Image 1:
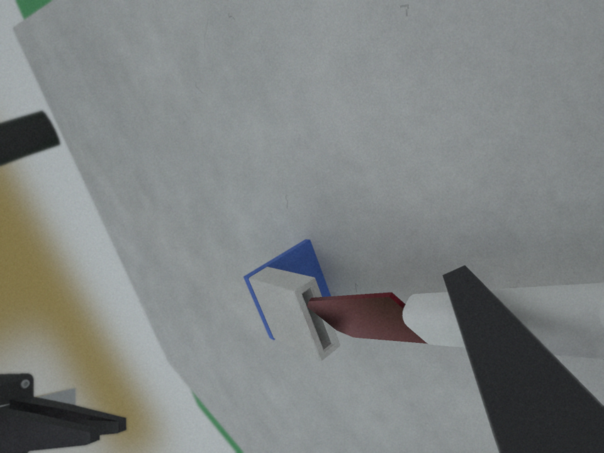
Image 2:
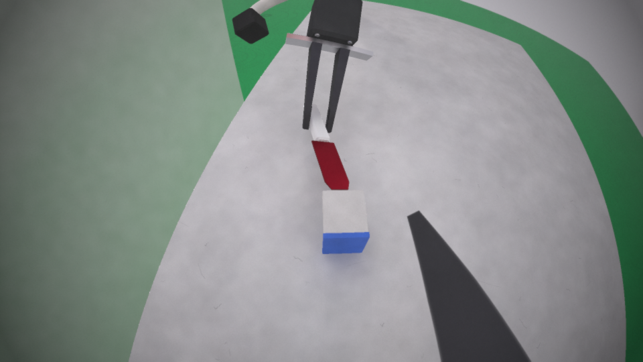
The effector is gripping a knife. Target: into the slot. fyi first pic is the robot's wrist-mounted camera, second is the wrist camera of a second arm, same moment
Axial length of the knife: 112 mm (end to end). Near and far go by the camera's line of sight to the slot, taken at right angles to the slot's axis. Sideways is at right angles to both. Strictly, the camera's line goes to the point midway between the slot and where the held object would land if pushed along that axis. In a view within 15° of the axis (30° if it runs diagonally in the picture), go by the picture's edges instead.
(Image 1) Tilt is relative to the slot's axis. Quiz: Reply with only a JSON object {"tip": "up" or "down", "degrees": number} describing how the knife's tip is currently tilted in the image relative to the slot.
{"tip": "down", "degrees": 9}
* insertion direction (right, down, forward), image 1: [-0.57, -0.04, 0.82]

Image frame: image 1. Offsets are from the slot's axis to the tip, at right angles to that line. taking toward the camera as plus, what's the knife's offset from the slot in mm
+1.6 mm
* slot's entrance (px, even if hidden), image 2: (342, 193)
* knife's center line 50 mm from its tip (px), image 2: (324, 146)
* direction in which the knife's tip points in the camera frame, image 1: [-0.47, 0.18, 0.87]
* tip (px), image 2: (340, 189)
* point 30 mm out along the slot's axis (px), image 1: (368, 337)
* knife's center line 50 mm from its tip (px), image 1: (405, 319)
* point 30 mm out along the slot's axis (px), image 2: (340, 165)

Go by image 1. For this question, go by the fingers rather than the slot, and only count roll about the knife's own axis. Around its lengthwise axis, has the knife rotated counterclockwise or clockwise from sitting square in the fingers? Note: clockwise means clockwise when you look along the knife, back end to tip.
counterclockwise

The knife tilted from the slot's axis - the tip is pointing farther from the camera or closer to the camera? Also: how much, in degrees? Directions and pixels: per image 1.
farther, 11 degrees

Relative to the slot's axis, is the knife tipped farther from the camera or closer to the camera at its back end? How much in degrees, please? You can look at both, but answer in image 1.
closer, 11 degrees

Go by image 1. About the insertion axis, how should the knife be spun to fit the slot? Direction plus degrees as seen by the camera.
CW 24°

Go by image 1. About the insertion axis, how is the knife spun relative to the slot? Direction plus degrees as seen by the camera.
CCW 24°
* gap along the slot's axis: 4.0 mm
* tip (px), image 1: (322, 317)
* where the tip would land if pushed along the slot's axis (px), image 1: (316, 315)
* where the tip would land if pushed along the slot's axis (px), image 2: (340, 193)
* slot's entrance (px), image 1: (318, 319)

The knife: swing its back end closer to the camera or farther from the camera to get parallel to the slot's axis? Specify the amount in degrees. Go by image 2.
farther, 2 degrees

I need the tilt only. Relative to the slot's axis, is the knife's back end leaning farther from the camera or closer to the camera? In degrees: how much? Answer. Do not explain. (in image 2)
closer, 2 degrees
